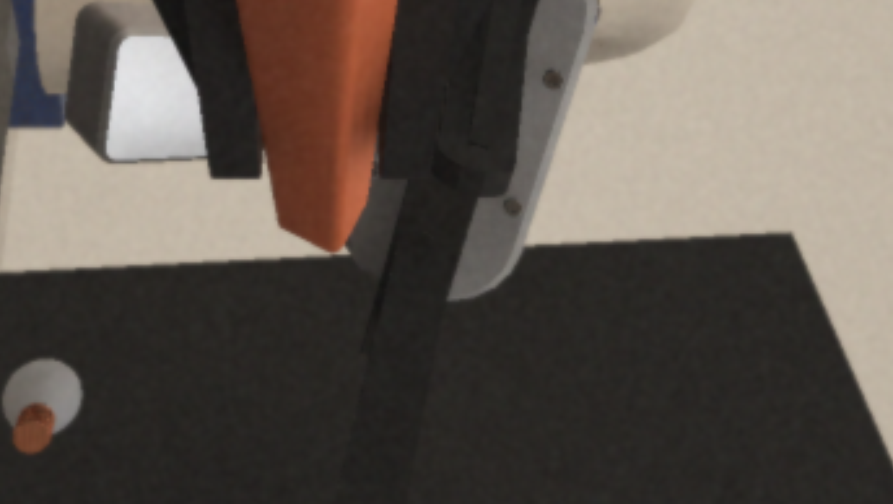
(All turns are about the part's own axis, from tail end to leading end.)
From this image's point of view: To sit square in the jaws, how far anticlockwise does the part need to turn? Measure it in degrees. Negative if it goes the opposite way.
27
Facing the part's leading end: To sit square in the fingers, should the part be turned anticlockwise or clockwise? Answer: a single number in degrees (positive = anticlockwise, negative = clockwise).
-27
